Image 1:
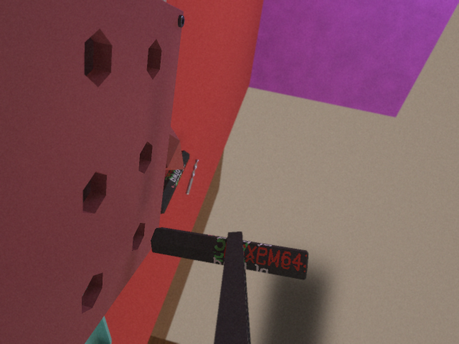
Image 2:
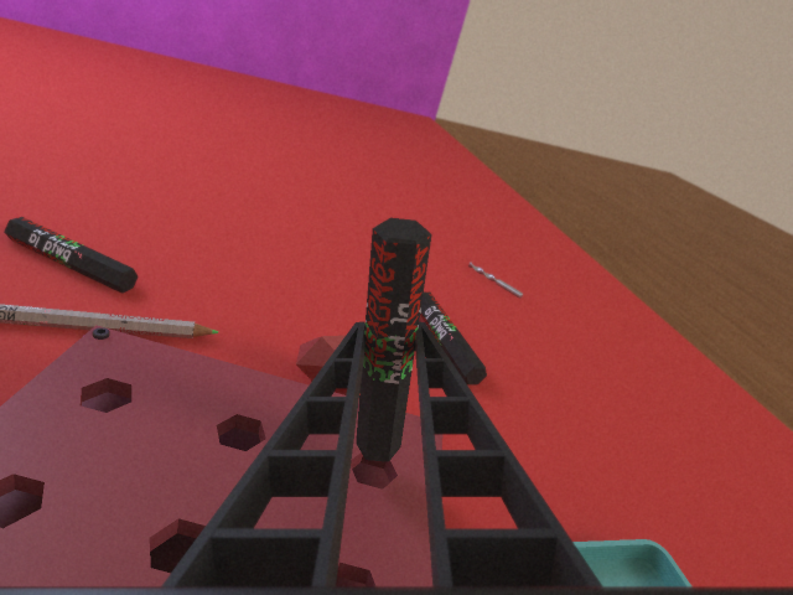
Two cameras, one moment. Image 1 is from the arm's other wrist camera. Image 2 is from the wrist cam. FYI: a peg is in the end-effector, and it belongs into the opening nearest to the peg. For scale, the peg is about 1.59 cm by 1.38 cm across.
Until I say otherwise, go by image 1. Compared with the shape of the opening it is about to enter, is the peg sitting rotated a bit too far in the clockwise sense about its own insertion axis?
No
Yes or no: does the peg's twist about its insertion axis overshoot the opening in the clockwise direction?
No
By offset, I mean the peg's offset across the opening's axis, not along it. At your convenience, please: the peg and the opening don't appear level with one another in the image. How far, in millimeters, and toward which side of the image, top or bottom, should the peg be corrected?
Toward the bottom, 1.0 mm
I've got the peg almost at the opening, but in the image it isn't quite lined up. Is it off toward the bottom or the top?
top
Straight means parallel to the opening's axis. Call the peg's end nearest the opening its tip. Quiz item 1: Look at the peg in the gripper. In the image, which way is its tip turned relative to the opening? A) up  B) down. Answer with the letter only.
B
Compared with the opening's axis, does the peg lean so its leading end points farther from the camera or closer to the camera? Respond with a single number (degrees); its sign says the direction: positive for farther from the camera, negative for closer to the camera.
10
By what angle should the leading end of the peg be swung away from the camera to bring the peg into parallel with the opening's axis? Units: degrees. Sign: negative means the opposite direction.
-10
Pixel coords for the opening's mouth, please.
[138, 236]
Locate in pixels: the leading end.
[156, 239]
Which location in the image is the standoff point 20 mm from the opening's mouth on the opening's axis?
[171, 244]
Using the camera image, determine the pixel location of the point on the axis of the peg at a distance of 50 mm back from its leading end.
[239, 253]
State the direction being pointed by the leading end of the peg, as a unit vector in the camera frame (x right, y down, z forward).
[-0.97, -0.11, 0.23]
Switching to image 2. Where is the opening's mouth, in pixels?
[373, 468]
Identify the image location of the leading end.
[378, 446]
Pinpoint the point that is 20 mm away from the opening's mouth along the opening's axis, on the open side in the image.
[387, 428]
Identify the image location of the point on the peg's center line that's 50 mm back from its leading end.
[390, 335]
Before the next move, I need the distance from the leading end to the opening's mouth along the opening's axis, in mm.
10.5 mm
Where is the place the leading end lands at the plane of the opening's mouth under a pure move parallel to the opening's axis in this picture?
[371, 467]
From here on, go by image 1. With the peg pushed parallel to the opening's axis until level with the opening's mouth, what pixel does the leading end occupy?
[139, 234]
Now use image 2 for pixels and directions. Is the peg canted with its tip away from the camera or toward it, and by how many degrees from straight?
Tip away from the camera, 6°
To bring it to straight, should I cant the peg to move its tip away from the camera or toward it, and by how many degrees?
Tip toward the camera, 6°
